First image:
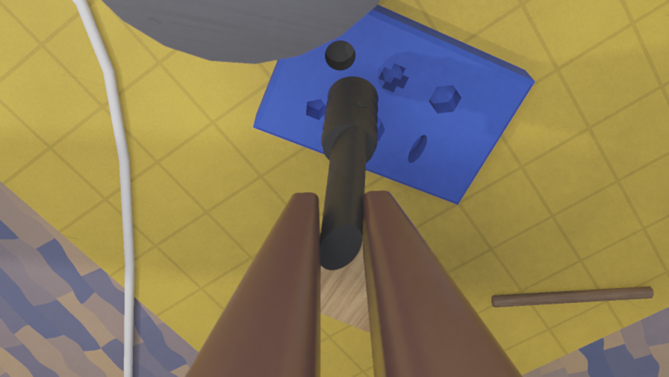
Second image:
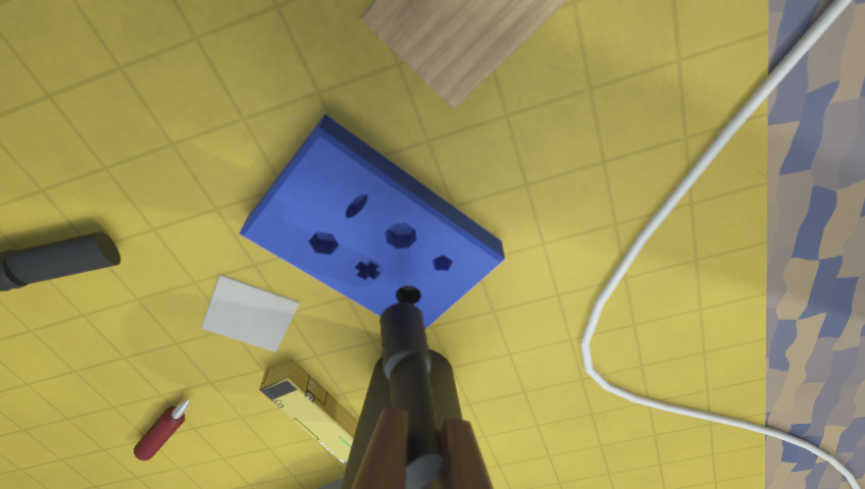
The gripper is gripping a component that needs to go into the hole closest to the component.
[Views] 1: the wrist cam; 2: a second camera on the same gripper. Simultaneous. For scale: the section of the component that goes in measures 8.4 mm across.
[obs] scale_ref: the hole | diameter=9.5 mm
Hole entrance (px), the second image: [408, 295]
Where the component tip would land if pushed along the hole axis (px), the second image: [401, 283]
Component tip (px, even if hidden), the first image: [354, 84]
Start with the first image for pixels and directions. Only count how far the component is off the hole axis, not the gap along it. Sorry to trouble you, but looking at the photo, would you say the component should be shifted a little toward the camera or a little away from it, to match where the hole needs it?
toward
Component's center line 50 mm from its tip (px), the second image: [413, 416]
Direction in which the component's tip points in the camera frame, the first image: [0.07, -0.63, 0.77]
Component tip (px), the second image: [399, 306]
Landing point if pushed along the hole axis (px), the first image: [352, 70]
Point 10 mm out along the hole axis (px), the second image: [407, 314]
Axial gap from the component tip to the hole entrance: 12 mm
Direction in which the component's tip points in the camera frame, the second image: [-0.12, -0.47, 0.87]
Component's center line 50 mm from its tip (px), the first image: [344, 193]
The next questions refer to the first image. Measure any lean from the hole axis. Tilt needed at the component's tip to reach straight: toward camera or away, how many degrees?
Away, 8°
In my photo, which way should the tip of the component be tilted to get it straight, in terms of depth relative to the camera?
Away from the camera
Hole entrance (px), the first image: [340, 55]
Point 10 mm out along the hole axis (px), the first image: [341, 66]
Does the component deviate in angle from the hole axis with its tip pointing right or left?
Right
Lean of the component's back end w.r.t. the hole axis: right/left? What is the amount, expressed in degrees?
Left, 6°
